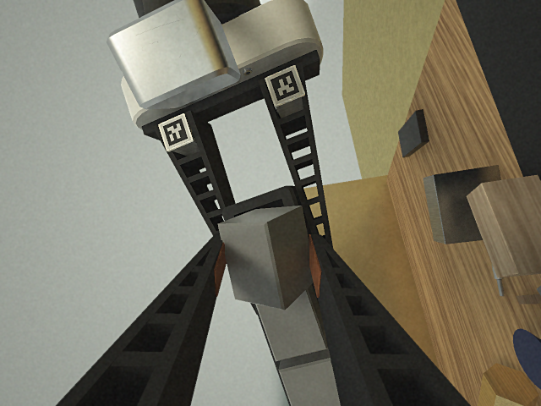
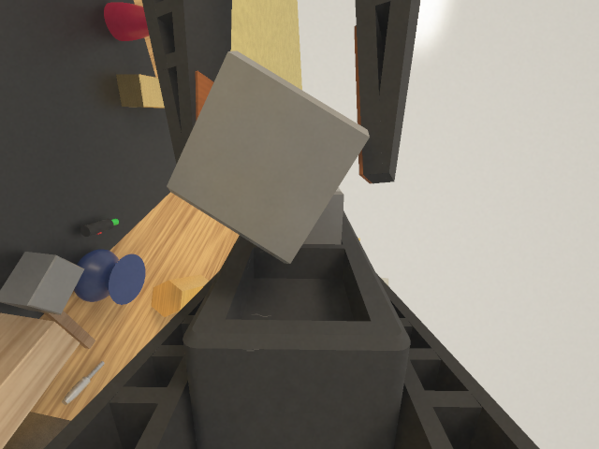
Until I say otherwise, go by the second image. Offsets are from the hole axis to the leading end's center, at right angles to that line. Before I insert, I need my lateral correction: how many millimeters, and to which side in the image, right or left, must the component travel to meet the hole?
9.9 mm, right

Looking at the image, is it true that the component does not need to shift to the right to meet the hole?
No

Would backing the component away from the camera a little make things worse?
Yes

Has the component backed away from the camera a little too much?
Yes

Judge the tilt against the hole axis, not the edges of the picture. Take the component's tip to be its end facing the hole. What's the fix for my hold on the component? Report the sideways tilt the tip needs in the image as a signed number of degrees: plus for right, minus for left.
29°
